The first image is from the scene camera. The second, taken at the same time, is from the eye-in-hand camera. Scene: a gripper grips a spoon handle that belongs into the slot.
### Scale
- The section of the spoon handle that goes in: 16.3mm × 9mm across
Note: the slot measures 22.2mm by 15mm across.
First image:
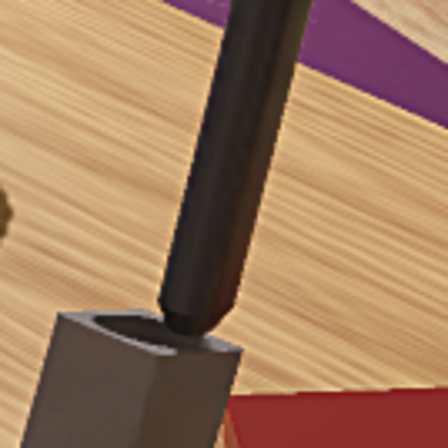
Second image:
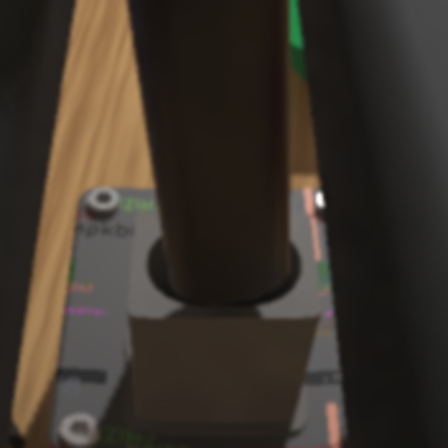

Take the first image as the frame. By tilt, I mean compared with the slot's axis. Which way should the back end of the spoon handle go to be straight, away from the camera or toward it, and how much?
Away from the camera, 5 degrees.
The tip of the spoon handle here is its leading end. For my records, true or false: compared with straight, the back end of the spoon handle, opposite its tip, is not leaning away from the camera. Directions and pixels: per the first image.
True
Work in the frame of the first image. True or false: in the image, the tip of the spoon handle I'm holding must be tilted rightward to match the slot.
False
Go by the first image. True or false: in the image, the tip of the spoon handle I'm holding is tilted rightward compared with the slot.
True
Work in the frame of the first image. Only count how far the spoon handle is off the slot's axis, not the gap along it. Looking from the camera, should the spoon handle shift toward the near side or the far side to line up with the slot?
Far side
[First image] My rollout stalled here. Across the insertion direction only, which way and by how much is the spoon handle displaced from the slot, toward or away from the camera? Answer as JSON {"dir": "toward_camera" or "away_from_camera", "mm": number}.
{"dir": "toward_camera", "mm": 2.1}
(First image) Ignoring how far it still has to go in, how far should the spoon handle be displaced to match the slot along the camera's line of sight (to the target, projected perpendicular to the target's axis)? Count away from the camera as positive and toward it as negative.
+2.1 mm
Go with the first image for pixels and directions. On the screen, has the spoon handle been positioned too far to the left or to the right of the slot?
It has been positioned too far to the right.
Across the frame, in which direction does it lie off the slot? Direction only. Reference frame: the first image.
right
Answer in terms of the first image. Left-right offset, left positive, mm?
-5.3 mm
